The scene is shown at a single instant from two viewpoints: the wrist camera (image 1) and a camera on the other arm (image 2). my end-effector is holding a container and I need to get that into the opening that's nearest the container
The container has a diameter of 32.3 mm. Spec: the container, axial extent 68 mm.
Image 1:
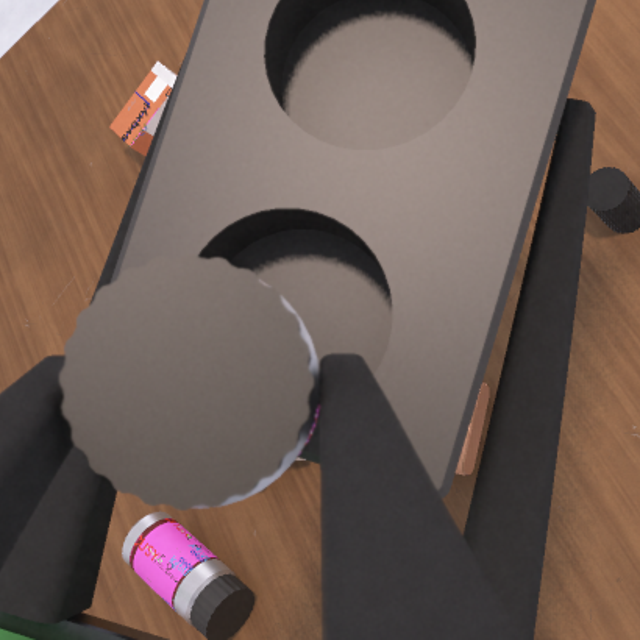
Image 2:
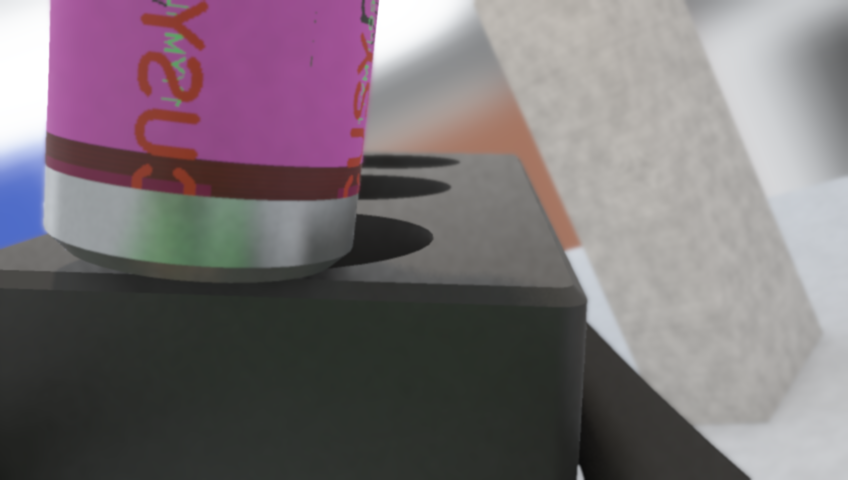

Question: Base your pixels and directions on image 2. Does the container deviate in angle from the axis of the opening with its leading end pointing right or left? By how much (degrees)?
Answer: 7° left
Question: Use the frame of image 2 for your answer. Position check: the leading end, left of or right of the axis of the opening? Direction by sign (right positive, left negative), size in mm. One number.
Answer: -10
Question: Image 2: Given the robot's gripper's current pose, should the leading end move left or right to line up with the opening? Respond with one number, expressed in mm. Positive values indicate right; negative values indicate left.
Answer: 10
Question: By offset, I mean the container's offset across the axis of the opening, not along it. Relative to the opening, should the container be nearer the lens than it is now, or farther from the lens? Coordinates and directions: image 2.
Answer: Farther
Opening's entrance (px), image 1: [284, 313]
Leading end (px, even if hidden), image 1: [229, 395]
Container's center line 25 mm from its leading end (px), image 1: [216, 390]
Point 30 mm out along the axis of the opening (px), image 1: [255, 293]
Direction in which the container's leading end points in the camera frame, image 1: [0.05, 0.14, 0.99]
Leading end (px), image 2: [205, 248]
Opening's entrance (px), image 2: [287, 235]
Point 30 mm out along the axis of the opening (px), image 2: [281, 1]
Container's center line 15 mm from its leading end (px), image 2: [215, 112]
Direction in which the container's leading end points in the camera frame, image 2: [-0.13, 0.97, 0.18]
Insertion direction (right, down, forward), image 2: [-0.01, 0.98, 0.20]
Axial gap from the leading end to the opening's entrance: 2 mm
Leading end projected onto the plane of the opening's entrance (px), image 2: [206, 264]
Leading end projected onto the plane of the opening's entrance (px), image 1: [231, 395]
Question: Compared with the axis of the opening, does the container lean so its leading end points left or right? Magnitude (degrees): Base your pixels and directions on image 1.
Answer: 7° left
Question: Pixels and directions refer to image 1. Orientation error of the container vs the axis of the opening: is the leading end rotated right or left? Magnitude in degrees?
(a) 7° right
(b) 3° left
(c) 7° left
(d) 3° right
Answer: c
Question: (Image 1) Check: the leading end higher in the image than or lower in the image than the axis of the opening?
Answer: Lower
